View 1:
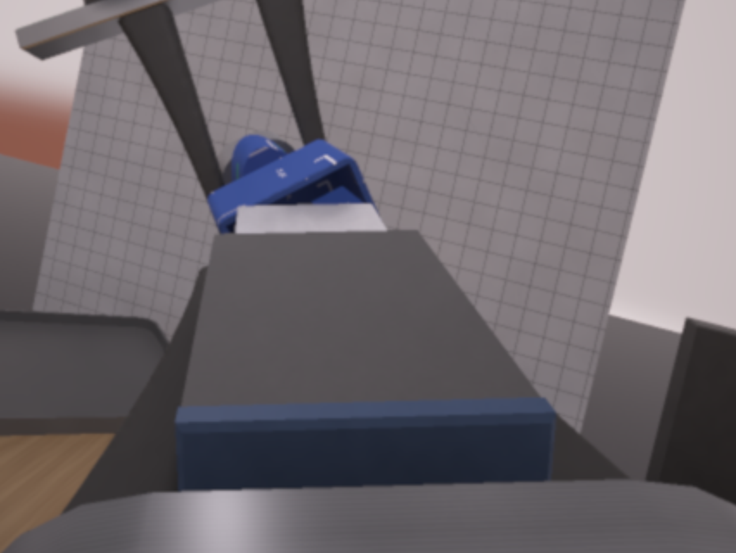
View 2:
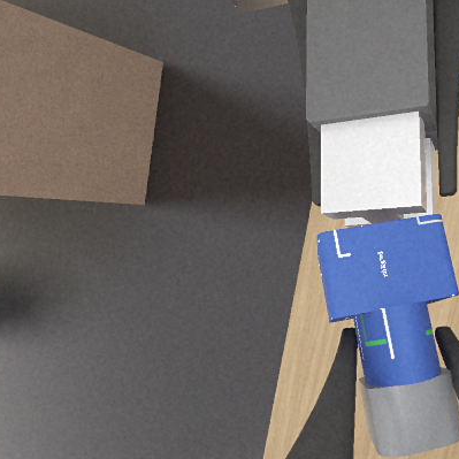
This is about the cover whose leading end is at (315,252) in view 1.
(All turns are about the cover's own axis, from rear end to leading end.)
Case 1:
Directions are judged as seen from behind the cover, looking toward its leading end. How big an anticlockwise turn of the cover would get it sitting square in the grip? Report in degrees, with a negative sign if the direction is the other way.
6
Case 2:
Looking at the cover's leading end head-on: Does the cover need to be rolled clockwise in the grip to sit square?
Yes
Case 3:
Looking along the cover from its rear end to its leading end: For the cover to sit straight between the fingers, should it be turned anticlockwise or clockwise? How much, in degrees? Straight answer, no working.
Anticlockwise, 6 deg
